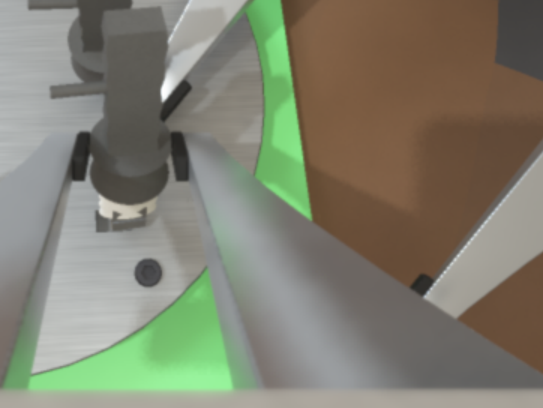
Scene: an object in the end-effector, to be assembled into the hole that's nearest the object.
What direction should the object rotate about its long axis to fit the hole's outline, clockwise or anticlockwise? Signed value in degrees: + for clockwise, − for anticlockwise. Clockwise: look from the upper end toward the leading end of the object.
5
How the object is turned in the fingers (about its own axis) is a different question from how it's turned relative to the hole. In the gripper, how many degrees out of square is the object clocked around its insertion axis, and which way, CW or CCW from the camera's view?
9° CCW
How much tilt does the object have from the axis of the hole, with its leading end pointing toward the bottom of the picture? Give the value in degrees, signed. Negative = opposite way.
20
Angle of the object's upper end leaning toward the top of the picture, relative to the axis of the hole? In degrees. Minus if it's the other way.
20
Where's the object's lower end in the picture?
(127, 220)
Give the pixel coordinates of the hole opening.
(113, 220)
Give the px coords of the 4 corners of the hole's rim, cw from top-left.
(95, 210), (129, 209), (130, 230), (96, 231)
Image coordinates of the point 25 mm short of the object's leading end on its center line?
(130, 150)
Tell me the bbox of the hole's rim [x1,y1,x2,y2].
[95, 209, 130, 231]
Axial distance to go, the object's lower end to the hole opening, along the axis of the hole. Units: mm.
Can't tell exactly when looking along the axis: roughly 0 to 7 mm. A side view would help.
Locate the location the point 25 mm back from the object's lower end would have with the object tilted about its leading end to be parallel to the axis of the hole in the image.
(129, 197)
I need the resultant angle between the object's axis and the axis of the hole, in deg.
20
